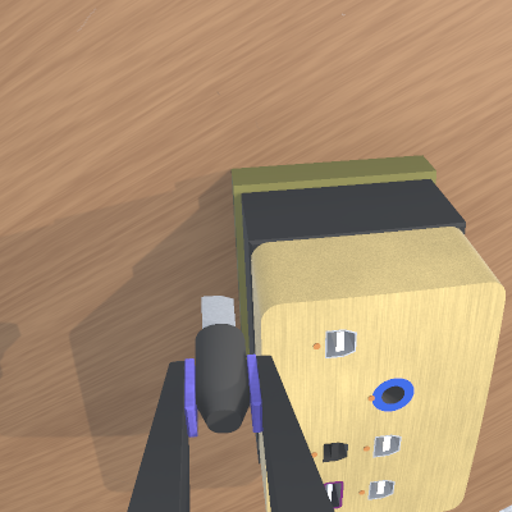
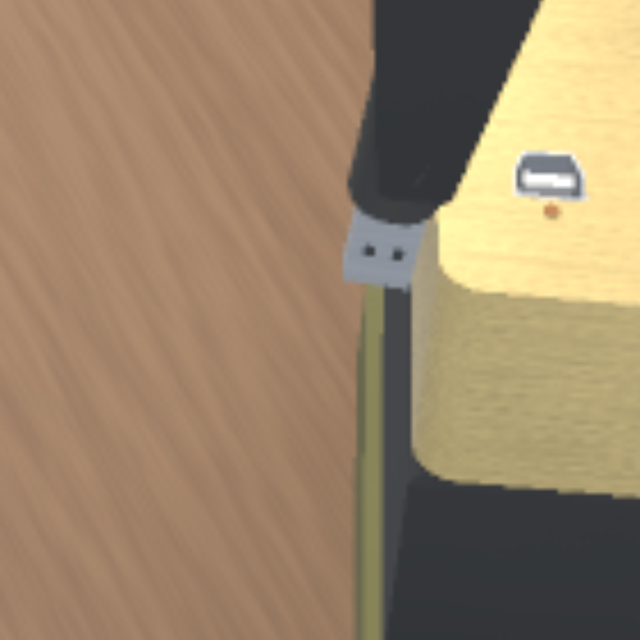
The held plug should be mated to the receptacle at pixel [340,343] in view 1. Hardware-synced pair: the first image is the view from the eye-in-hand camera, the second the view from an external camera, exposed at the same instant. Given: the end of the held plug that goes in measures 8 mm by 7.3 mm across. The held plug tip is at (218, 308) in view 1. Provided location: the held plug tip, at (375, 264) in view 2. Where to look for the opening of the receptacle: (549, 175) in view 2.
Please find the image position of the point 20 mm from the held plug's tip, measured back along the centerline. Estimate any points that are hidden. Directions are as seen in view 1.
(221, 366)
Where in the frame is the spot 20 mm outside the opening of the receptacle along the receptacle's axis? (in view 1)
(355, 389)
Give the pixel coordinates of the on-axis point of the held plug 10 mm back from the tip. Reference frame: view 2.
(390, 205)
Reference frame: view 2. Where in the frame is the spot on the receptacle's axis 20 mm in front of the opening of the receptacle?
(567, 61)
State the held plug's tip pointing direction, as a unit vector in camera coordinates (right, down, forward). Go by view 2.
[-0.14, 0.83, 0.54]
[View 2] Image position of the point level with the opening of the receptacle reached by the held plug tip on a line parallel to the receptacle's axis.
(365, 345)
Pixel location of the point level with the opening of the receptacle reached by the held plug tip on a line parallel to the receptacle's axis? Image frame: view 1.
(216, 278)
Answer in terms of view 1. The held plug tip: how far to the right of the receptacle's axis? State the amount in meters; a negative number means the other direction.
-0.0286
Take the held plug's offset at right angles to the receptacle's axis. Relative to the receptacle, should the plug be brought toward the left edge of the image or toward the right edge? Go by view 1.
It should be brought toward the right edge.
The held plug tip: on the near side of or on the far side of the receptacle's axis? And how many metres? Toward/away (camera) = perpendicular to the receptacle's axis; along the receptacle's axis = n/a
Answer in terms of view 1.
0.0285 m to the near side
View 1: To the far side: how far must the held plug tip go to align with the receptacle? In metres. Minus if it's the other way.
+0.0285
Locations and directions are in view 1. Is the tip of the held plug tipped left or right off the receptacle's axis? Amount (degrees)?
1° right
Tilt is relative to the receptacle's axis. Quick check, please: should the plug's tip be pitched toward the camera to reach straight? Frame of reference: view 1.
No
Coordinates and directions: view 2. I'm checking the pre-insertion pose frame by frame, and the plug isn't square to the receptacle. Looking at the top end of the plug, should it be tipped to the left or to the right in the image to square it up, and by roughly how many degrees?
To the left, about 5°
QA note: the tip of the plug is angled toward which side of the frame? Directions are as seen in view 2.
Left
